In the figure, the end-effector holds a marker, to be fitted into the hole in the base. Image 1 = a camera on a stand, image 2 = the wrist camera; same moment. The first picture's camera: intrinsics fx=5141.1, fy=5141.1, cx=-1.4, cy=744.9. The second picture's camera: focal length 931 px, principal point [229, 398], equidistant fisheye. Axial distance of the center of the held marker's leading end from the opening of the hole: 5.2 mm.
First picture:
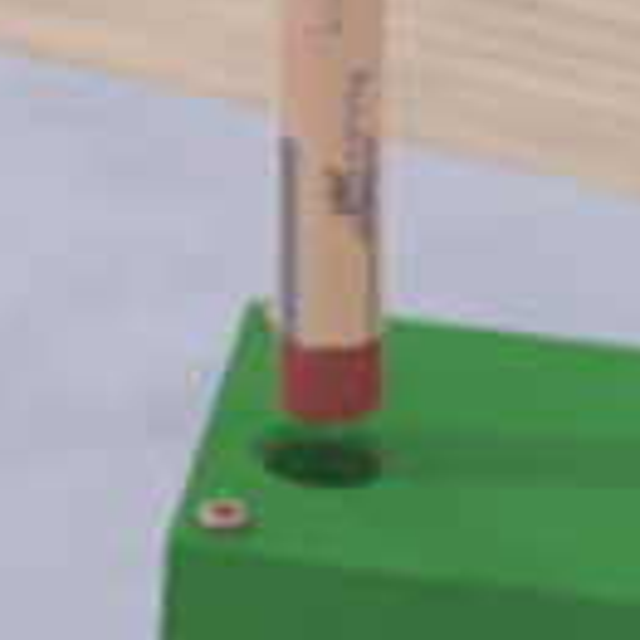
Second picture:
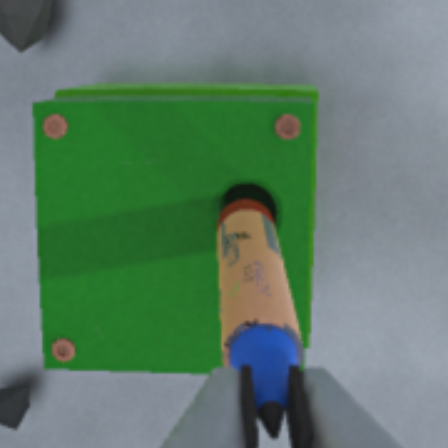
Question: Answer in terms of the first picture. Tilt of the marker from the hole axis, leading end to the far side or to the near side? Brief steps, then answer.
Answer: If it were straight, the marker would be seen about 64° from end-on
It's seen about 70° from end-on
Its rear end leans 70 - 64 = 6° to the far side, so its leading end points to the near side
So: near side

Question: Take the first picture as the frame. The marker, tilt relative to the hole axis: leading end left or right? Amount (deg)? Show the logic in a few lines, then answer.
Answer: Leading end at [330, 407]
30 mm back along its center line: [329, 155]
If it were straight, that would be at [351, 166]
The difference has a component of 22.6 px left
At about 8.99 px/mm, that's 22.6 / 8.99 = 2.5 mm
Its rear end leans asin(2.5 / 30) = 5° that way, so its leading end points right
So: right, 5 degrees

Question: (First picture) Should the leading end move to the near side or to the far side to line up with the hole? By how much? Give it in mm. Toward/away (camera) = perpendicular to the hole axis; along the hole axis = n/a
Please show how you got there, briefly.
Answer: Leading end at [330, 407], hole at [323, 455]
Gap along the axis ≈ 5.2 mm
Pushed straight in, it lands at [326, 448]
Its miss has a component of 7.2 px to the far side
Scale that way ≈ 3.95 px/mm
Offset = 7.2 / 3.95 = 1.8 mm
So: near side, 1.8 mm

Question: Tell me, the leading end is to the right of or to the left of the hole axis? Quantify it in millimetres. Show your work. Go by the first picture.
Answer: Leading end at [330, 407], hole at [323, 455]
Gap along the axis ≈ 5.2 mm
Pushed straight in, it lands at [326, 448]
Its miss has a component of 1.9 px right
Scale that way ≈ 8.75 px/mm
Offset = 1.9 / 8.75 = 0.2 mm
So: right, 0.2 mm
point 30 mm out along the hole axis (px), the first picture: [345, 215]
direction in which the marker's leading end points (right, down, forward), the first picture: [0.03, 0.92, 0.40]
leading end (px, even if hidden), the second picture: [245, 225]
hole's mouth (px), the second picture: [246, 213]
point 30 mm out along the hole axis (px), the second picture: [238, 239]
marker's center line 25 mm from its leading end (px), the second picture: [250, 261]
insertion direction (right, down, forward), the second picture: [0.07, -0.36, 0.93]
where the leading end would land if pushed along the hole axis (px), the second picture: [246, 221]
